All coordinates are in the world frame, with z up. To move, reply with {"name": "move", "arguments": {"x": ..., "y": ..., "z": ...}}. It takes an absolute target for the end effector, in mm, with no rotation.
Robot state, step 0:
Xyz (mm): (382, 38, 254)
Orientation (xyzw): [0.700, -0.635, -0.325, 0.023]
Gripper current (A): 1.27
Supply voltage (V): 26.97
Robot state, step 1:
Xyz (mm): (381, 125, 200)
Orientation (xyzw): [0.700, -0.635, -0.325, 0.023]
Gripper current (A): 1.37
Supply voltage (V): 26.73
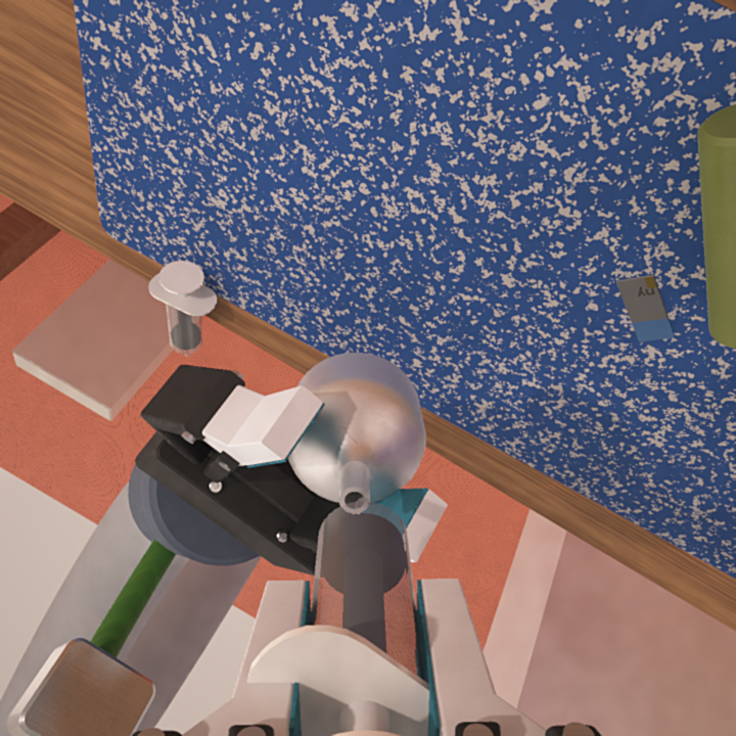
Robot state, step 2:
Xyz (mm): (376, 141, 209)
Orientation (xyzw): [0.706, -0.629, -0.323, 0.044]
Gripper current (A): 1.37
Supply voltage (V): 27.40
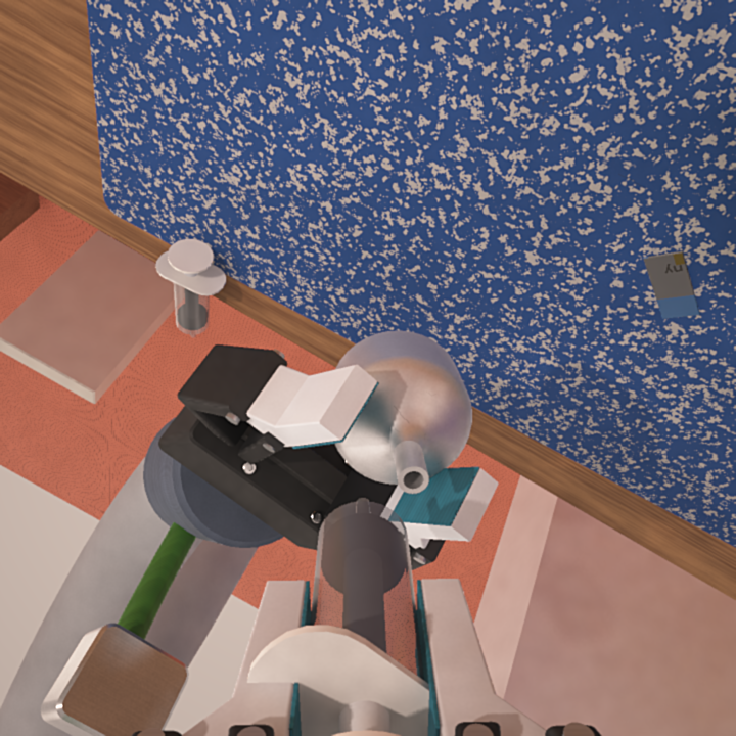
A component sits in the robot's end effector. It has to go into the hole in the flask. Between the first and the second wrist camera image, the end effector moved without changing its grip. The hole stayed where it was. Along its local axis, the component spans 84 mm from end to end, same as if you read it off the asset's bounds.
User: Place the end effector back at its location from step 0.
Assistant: {"name": "move", "arguments": {"x": 382, "y": 38, "z": 254}}
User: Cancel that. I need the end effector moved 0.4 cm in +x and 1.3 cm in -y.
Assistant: {"name": "move", "arguments": {"x": 380, "y": 128, "z": 209}}
